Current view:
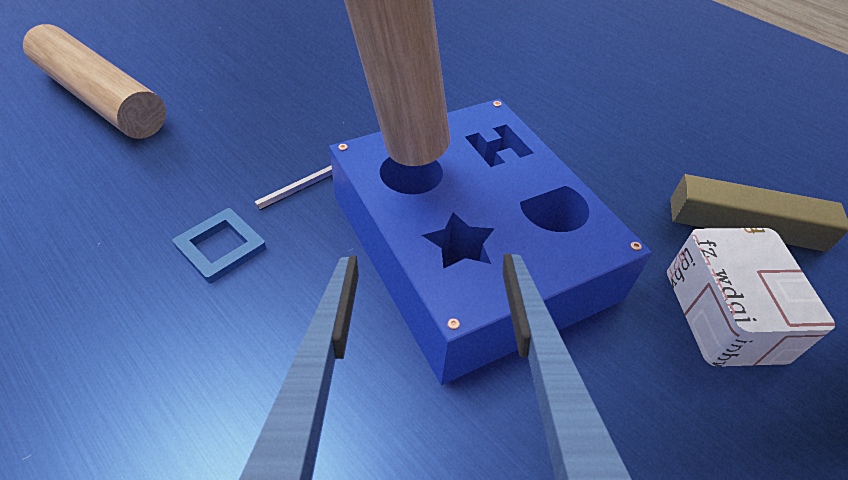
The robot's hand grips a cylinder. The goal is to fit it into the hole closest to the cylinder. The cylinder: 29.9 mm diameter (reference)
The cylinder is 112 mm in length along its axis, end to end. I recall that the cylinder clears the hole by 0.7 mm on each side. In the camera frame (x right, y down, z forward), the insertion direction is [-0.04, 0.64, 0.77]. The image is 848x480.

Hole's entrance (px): (411, 172)
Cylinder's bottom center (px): (417, 141)
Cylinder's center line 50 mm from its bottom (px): (398, 47)
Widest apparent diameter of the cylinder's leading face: 65 px
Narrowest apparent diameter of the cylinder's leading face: 47 px
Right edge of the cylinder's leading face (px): (450, 138)
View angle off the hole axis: 48°
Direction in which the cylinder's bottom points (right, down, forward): [0.13, 0.54, 0.83]
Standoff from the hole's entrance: 22.2 mm
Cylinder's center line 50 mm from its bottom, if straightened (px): (422, 37)
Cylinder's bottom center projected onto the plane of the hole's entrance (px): (416, 177)

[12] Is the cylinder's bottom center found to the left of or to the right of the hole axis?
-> Right

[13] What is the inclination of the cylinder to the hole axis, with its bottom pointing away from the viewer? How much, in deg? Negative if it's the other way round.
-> 7

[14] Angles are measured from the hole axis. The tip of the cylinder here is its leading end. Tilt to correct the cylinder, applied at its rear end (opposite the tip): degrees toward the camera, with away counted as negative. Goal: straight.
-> -7°

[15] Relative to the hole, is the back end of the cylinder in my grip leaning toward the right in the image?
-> No

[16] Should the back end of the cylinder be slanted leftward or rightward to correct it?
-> It should be slanted rightward.

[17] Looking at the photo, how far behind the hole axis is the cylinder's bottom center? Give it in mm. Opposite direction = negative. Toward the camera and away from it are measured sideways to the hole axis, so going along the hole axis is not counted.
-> -3.5

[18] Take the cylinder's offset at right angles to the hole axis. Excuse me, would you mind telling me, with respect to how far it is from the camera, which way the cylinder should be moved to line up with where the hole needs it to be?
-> Farther from the camera
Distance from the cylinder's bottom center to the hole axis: 4.2 mm
